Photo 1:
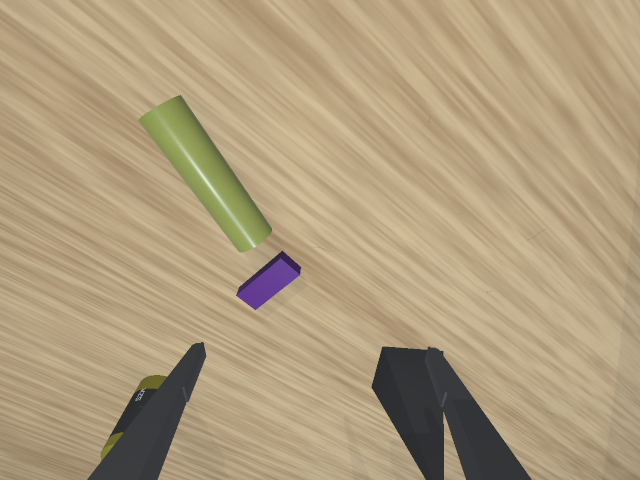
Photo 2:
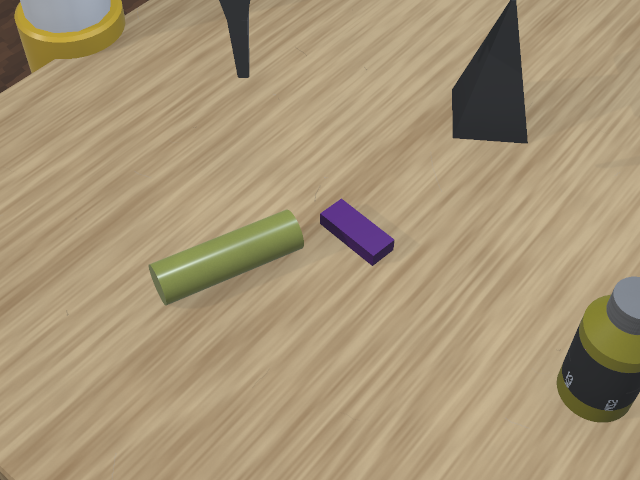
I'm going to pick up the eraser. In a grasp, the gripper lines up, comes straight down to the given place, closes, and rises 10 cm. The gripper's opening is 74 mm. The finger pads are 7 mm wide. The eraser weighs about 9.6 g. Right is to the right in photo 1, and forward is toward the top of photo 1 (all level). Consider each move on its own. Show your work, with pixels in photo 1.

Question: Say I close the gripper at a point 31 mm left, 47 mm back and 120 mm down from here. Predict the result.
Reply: Open fingertips: [225, 266] and [327, 269]
Their height above the table: 20 mm
Way in: clear.
Between the pads: nothing. They close 9 mm short of it.
Answer: The fingers miss it, and close on air.

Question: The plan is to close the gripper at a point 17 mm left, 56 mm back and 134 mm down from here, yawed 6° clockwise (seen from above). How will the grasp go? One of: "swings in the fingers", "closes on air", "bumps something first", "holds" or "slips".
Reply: Open fingertips: [249, 263] and [344, 273]
Their height above the table: 7 mm
Way in: clear.
The fingers overlap it by 4 mm from their tips.
They meet a corner or a slope.
That's too steep for friction to hold.
Answer: slips

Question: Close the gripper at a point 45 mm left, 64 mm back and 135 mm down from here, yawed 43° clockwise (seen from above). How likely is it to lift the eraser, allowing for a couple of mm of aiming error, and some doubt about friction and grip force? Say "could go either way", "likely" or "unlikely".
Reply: Open fingertips: [224, 247] and [296, 301]
Their height above the table: 5 mm
Way in: clear.
The fingers overlap it by 6 mm from their tips.
Width at the pads: 20 mm
Once gripped, the pads press on it head-on.
Weight: about 9.6 g
Center of mass: [268, 281], 0 mm horizontally from the middle of where it's gripped
The pads can hold that.
Answer: likely

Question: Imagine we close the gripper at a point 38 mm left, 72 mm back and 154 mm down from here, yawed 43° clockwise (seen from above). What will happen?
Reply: Open fingertips: [240, 244] and [306, 294]
Their height above the table: -14 mm
Way in: a finger hits the table at [308, 302].
Answer: A finger hits the table on the way in.

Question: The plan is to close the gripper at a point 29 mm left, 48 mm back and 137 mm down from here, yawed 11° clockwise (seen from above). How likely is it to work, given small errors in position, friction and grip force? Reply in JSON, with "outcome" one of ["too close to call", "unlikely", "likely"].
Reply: Open fingertips: [233, 248] and [328, 266]
Their height above the table: 3 mm
Way in: clear.
The fingers overlap it by 8 mm from their tips.
They meet a corner or a slope.
That's too steep for friction to hold.
Answer: {"outcome": "unlikely"}

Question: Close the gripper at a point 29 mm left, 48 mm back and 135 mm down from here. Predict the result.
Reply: Open fingertips: [232, 258] and [329, 260]
Their height above the table: 6 mm
Way in: clear.
The fingers overlap it by 5 mm from their tips.
They meet a corner or a slope.
That's too steep for friction to hold.
Answer: It slips out as the fingers close.

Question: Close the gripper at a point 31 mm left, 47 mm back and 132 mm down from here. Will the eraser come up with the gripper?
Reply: Open fingertips: [229, 258] and [327, 260]
Their height above the table: 8 mm
Way in: clear.
The fingers overlap it by 3 mm from their tips.
They only catch its edge, so the first finger pushes it aside.
Answer: No.
